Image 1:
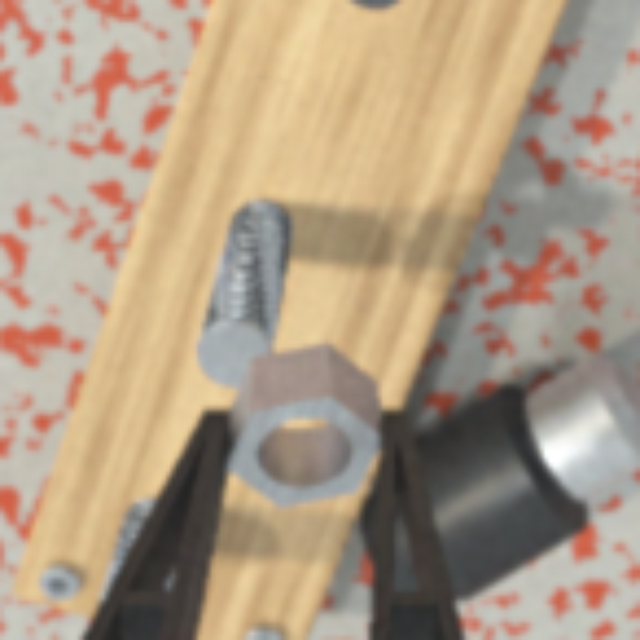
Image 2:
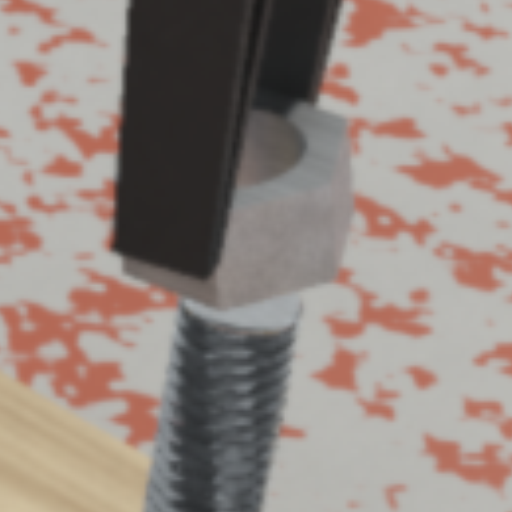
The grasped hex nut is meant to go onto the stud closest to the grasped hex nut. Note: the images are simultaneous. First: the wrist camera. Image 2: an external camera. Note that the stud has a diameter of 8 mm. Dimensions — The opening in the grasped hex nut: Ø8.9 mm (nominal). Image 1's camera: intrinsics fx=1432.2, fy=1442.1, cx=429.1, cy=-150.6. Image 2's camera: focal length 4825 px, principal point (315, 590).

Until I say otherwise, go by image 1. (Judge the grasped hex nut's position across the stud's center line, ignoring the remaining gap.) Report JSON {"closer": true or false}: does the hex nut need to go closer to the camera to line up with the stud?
{"closer": false}

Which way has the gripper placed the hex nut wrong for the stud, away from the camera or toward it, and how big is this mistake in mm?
Toward the camera, 2.7 mm.

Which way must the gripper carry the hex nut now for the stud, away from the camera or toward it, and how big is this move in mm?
Away from the camera, 2.7 mm.

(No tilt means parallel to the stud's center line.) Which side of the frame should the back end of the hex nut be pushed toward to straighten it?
Left

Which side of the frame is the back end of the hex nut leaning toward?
Right

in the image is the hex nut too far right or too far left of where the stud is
too far right

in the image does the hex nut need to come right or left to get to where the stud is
left

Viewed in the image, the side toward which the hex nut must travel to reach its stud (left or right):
Left

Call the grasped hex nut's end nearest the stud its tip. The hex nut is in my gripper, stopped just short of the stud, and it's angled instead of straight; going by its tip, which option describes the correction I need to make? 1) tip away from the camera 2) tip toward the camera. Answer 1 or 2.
1
